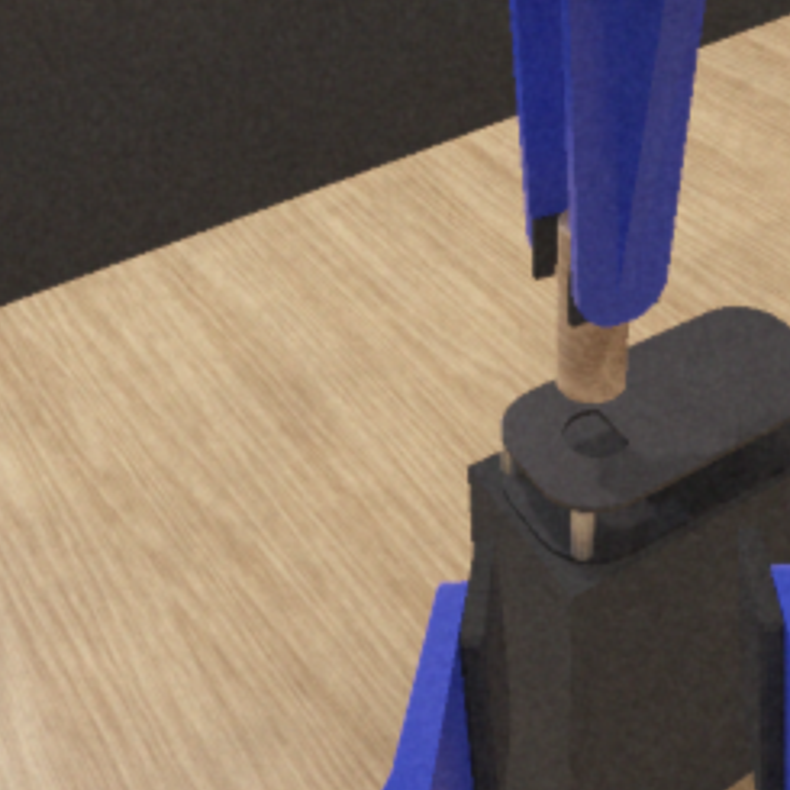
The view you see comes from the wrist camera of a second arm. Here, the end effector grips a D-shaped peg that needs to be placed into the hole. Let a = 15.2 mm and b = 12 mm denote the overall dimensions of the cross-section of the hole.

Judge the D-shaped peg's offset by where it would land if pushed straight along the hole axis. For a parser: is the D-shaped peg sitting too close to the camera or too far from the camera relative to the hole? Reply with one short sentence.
It is too close to the camera.
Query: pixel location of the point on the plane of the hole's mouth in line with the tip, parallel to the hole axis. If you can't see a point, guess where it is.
(589, 446)
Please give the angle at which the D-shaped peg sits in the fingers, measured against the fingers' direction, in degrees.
0 degrees
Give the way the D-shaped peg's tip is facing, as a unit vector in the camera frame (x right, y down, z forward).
[-0.03, 0.85, 0.52]
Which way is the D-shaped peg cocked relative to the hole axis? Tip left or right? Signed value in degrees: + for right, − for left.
0
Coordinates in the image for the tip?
(591, 381)
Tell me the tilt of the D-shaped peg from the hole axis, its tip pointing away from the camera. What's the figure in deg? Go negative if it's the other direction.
-2
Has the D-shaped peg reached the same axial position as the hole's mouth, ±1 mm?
no
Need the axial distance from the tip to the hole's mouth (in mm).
19.0 mm
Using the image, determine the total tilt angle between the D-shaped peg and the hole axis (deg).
2 degrees
